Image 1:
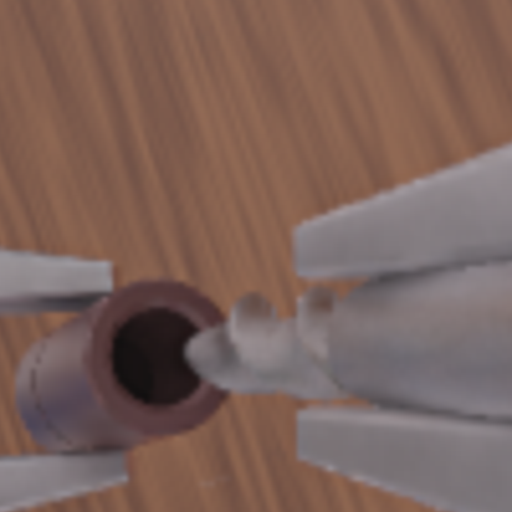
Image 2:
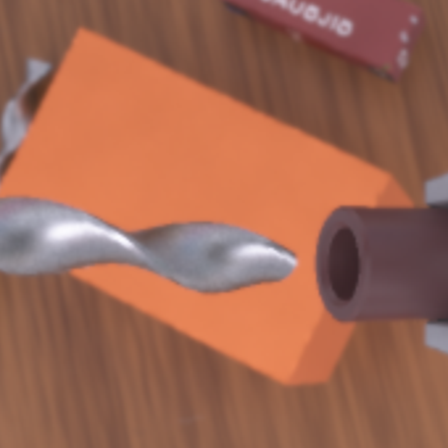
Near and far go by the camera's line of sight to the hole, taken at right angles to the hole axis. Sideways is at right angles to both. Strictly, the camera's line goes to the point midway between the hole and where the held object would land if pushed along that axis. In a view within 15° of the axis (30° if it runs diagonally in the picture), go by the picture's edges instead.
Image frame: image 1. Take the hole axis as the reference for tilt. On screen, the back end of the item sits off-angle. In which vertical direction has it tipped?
Down
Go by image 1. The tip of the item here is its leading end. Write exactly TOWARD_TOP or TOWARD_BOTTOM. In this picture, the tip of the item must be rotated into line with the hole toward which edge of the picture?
TOWARD_BOTTOM
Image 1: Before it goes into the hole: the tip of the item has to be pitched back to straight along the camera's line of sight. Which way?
Toward the lens
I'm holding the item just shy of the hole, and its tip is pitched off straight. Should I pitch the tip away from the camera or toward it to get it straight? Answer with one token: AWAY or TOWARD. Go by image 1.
TOWARD
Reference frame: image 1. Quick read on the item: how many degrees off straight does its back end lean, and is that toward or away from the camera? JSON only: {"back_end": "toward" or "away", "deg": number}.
{"back_end": "toward", "deg": 6}
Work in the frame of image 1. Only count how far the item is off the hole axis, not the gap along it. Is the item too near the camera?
No
